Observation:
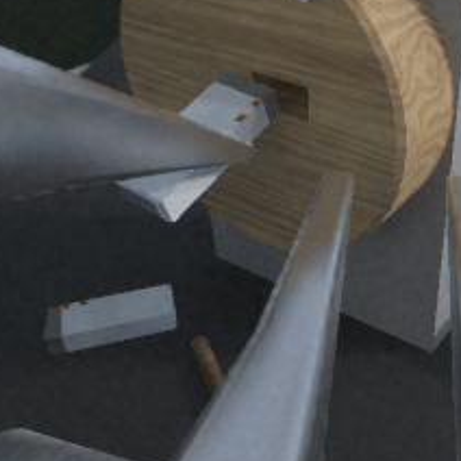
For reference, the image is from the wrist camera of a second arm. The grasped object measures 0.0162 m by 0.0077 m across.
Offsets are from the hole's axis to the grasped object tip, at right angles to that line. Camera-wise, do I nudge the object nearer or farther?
nearer
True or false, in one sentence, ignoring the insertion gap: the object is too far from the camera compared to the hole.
True, it is too far from the camera.
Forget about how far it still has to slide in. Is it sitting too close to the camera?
No
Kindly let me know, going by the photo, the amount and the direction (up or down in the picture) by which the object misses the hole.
Up, 4.6 mm
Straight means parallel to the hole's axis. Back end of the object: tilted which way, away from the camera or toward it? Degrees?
Away from the camera, 13°
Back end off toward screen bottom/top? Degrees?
Toward screen bottom, 13°
